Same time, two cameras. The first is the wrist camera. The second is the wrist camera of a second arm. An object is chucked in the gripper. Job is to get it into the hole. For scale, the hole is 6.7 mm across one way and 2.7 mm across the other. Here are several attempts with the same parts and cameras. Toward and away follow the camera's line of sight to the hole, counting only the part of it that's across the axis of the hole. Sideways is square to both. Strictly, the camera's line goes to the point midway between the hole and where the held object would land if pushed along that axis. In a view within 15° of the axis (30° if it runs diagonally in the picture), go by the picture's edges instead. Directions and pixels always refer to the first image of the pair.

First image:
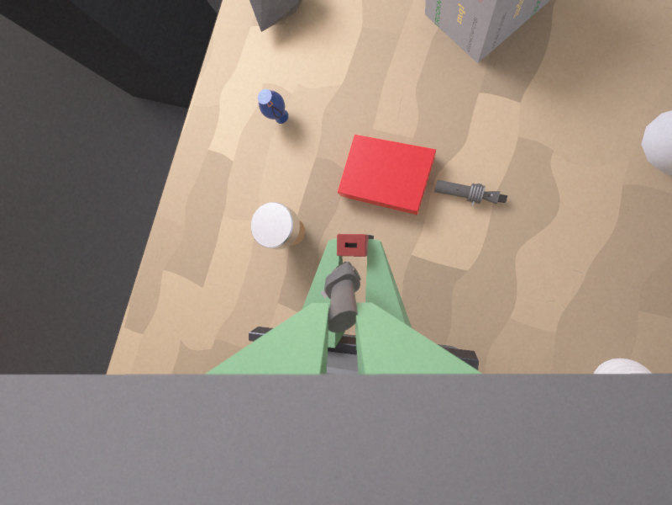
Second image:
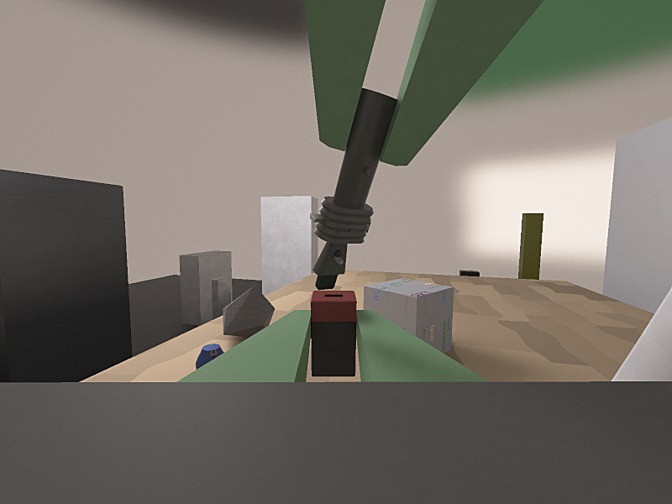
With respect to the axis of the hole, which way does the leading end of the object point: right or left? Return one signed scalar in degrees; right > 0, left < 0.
-14.3
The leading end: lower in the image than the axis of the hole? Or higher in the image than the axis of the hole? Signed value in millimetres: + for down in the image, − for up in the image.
10.5
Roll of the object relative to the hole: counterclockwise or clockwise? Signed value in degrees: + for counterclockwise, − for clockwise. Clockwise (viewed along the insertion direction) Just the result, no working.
31.8
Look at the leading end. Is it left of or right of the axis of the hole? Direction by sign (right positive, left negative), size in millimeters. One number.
-3.3
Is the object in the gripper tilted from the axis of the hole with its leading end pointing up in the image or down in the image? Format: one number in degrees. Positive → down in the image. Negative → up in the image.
-14.4
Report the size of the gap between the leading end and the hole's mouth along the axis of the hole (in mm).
6.5 mm

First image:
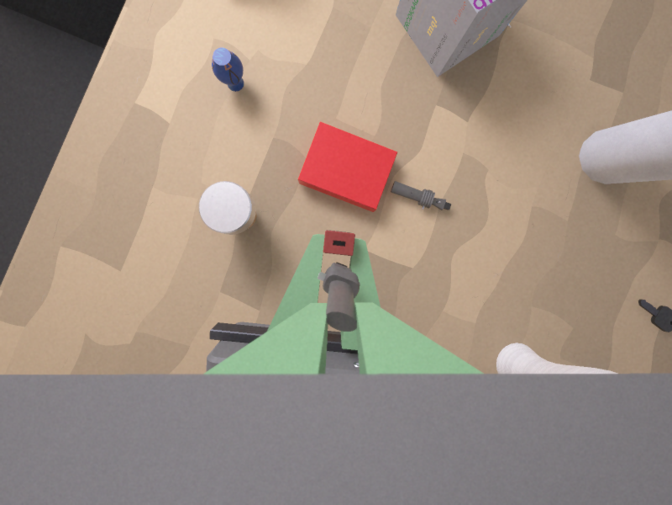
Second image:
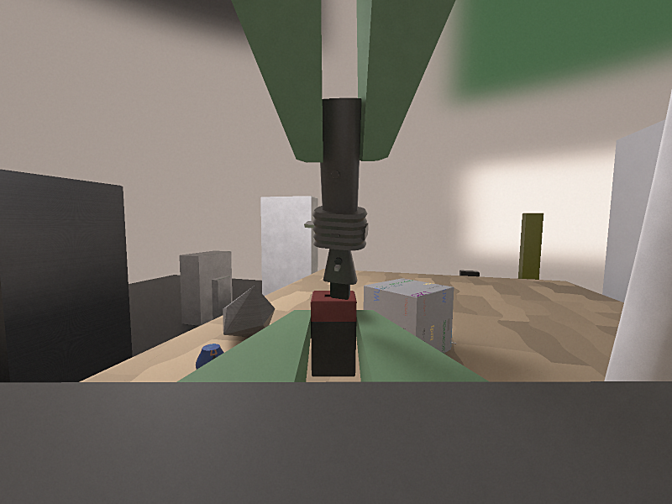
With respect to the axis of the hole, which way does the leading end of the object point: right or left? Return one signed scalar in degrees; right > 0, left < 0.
2.2
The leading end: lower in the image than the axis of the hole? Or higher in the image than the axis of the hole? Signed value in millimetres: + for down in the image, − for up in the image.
11.4
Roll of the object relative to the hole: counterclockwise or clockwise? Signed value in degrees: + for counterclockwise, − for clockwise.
-15.5
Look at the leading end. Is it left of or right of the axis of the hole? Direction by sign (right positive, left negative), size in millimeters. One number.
0.9
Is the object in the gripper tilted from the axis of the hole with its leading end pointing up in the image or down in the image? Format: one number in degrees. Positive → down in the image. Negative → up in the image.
-11.7
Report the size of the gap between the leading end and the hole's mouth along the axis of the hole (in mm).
3.4 mm

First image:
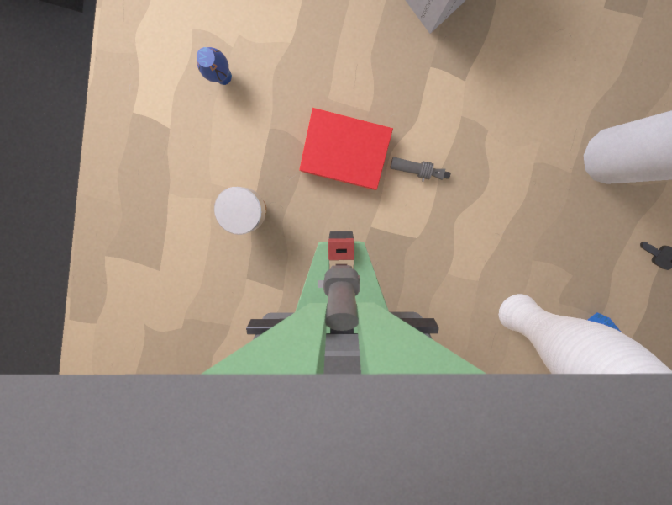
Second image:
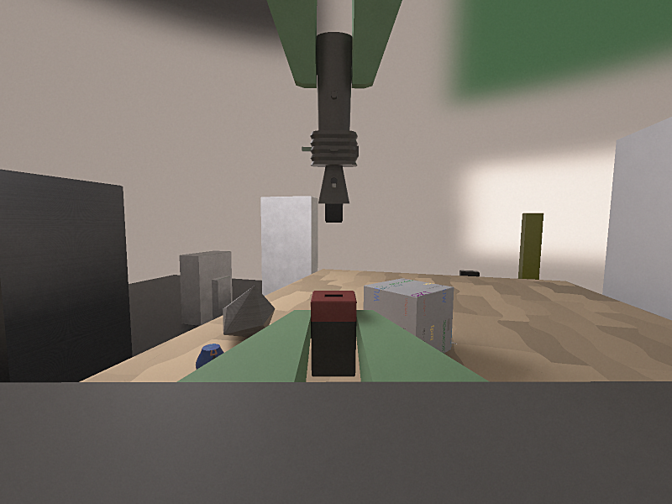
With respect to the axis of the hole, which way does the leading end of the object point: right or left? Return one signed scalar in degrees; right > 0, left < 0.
0.0
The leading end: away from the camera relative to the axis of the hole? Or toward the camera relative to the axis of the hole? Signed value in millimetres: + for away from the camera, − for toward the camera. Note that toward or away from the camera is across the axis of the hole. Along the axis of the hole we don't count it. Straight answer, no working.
0.0
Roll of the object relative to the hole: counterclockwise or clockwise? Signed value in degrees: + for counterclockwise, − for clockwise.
0.0
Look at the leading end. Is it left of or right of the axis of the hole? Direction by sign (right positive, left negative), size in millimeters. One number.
0.0
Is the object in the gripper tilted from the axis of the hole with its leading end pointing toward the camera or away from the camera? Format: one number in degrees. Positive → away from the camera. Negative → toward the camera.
0.0
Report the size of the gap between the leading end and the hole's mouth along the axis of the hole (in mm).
26.9 mm

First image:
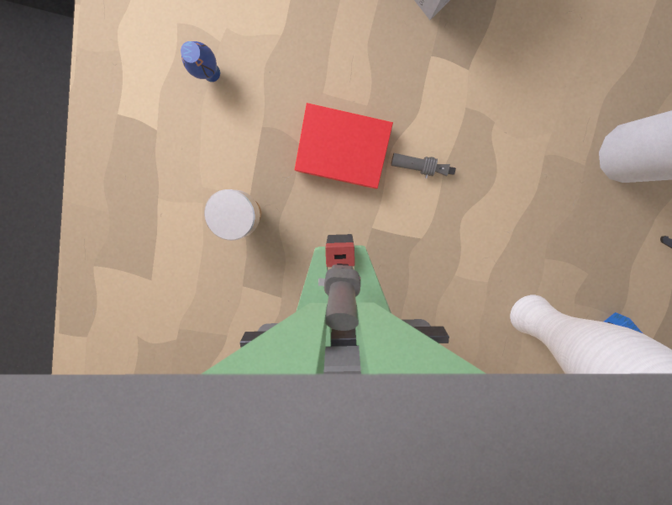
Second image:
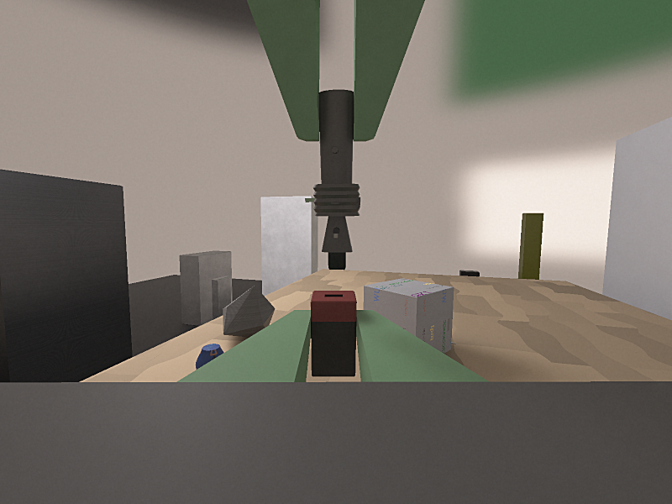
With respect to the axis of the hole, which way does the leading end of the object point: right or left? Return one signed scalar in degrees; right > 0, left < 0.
0.7
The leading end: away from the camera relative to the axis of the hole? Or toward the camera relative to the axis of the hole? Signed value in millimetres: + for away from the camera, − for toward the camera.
1.4
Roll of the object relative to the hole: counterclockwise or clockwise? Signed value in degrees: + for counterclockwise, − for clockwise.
-6.6
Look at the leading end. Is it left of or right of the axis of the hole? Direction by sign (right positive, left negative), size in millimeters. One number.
1.3
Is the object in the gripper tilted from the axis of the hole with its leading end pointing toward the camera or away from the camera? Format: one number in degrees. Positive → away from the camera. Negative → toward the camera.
0.0
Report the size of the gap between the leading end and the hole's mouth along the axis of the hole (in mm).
10.5 mm

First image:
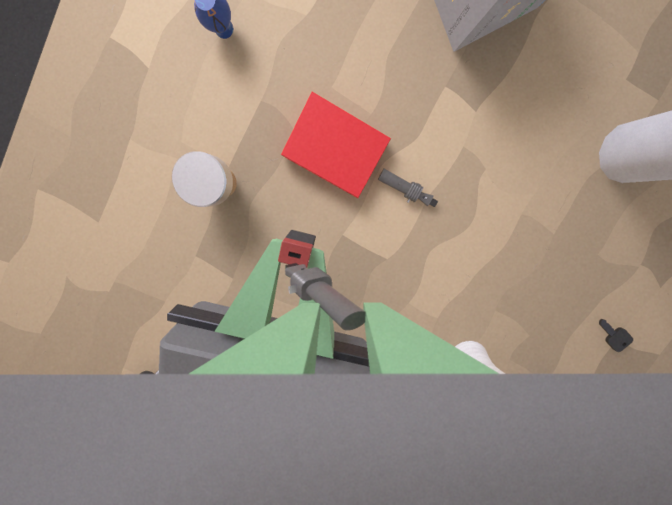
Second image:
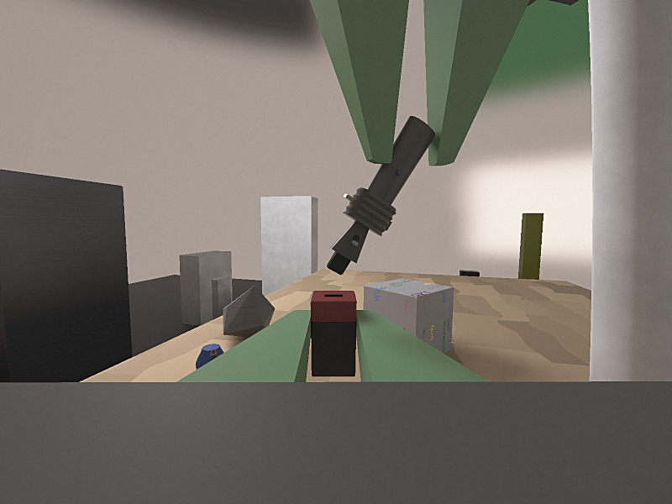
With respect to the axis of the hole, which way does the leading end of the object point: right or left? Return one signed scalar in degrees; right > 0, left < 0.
-28.9
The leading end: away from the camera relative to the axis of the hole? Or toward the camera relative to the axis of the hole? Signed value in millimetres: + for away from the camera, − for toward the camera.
2.5
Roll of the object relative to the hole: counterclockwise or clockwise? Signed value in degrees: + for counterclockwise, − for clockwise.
15.1
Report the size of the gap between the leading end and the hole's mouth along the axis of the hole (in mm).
10.0 mm
